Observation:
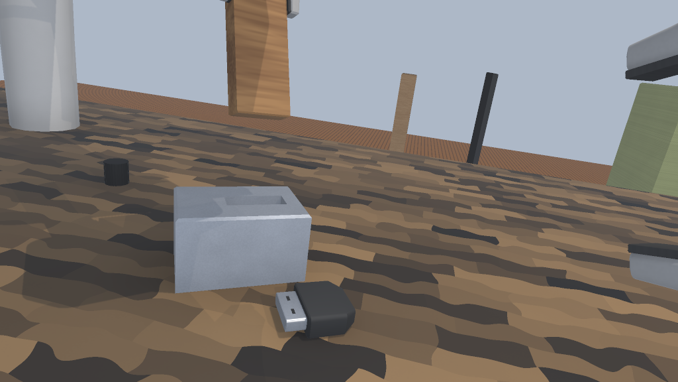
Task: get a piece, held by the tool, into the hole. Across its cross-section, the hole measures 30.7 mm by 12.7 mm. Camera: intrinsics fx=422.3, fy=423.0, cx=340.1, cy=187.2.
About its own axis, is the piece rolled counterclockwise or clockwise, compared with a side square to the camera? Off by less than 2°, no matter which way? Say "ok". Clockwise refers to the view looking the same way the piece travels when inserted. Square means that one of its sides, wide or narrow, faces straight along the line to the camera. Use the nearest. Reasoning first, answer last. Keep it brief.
Across its bottom, its midline runs from [234, 114] to [284, 118]
Square to the camera, that would run from [232, 116] to [287, 116]
So it's rolled about 26° counterclockwise
So: counterclockwise
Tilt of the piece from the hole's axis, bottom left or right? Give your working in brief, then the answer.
Bottom at [260, 116]
50 mm back along its center line: [256, 16]
If it were straight, that would be at [267, 8]
The difference has a component of 10.1 px left
At about 2.14 px/mm, that's 10.1 / 2.14 = 4.7 mm
Its tail end leans asin(4.7 / 50) = 5° that way, so its bottom points right
So: right
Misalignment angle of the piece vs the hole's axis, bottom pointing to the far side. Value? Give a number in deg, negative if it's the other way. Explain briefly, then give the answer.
If it were straight, the piece would be seen about 80° from end-on
It's seen about 101° from end-on
Its tail end leans 101 - 80 = 21° to the far side, so its bottom points to the near side
So: -21
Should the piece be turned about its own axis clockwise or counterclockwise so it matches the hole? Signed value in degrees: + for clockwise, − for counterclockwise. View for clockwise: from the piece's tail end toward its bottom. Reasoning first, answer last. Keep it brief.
Across its bottom, its midline runs from [234, 114] to [284, 118]
Matched to the hole, that would run from [232, 115] to [286, 117]
So it's rolled about 15° counterclockwise
So: 15
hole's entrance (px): [255, 200]
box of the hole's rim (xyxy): [223, 195, 286, 205]
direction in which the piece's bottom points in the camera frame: [0.04, 1.00, -0.02]
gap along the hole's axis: 43.5 mm
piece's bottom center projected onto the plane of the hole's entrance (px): [255, 198]
